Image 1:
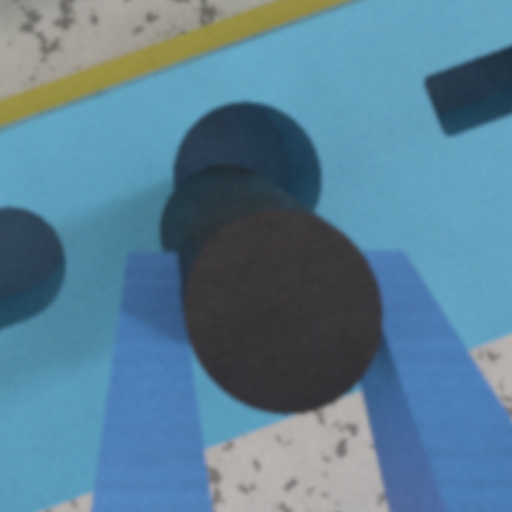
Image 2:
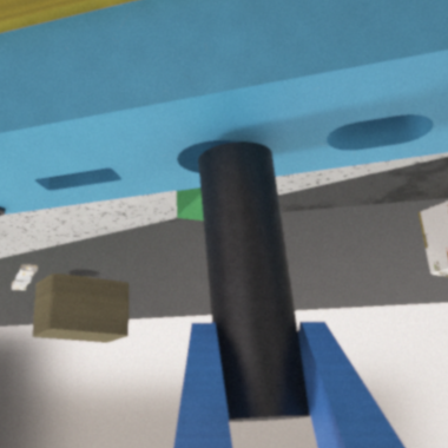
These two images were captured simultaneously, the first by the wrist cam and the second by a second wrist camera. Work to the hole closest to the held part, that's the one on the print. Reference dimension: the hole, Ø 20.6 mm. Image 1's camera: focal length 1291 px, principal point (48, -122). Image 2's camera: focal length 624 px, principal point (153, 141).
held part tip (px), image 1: (226, 232)
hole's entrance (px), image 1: (247, 177)
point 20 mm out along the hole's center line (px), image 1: (270, 190)
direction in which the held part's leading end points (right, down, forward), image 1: [0.05, 0.15, 0.99]
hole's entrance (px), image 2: (217, 158)
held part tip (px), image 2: (235, 158)
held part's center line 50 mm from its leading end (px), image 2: (260, 377)
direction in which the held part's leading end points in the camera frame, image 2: [-0.05, -0.89, 0.45]
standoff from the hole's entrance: 3.3 mm
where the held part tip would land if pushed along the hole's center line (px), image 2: (234, 146)
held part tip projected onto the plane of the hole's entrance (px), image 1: (223, 229)
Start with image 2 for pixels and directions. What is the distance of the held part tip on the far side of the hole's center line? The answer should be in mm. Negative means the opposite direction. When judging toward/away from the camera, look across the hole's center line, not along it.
-6.5
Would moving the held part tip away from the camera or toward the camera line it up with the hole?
away
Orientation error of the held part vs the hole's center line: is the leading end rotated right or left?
left
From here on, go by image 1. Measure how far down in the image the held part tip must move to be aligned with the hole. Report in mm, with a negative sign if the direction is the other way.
-7.0
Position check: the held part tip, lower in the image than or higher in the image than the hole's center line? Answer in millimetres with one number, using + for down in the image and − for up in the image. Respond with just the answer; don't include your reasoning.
7.0
